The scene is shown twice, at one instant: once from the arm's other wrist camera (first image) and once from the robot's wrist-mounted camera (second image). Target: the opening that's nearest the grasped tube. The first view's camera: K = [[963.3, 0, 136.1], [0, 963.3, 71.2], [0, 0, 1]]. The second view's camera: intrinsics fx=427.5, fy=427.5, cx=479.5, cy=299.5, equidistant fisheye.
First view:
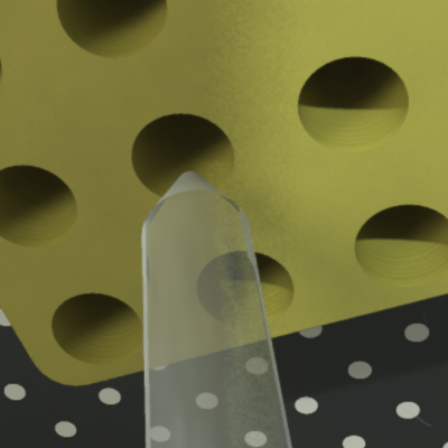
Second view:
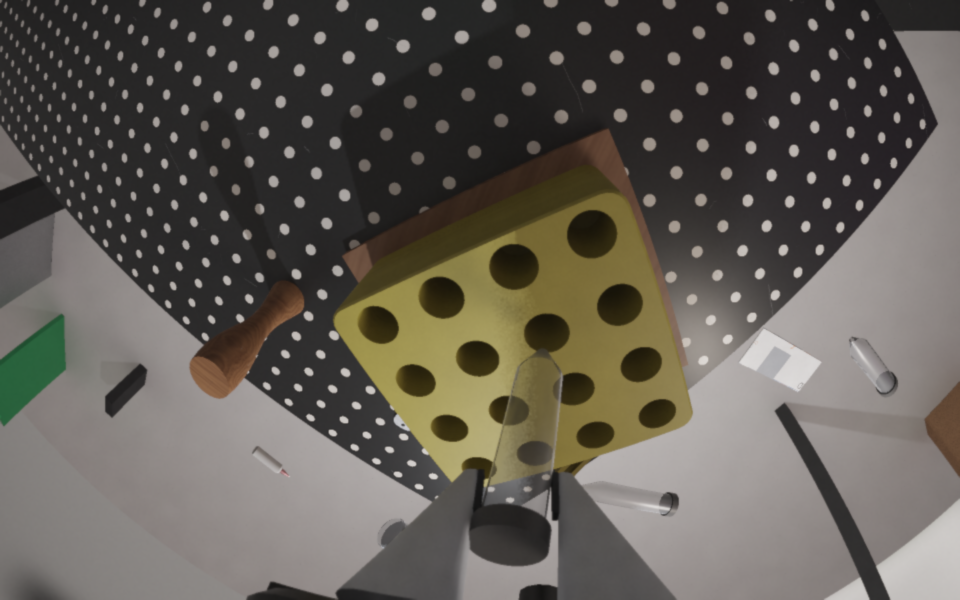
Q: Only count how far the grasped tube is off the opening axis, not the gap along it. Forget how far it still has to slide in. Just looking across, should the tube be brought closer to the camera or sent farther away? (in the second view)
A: closer

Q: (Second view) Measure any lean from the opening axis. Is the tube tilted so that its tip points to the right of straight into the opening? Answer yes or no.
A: yes

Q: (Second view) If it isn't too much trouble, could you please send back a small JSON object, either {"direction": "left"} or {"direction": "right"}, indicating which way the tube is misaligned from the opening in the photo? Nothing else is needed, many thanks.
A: {"direction": "left"}

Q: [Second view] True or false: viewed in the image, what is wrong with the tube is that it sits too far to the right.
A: False

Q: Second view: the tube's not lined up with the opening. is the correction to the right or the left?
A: to the right
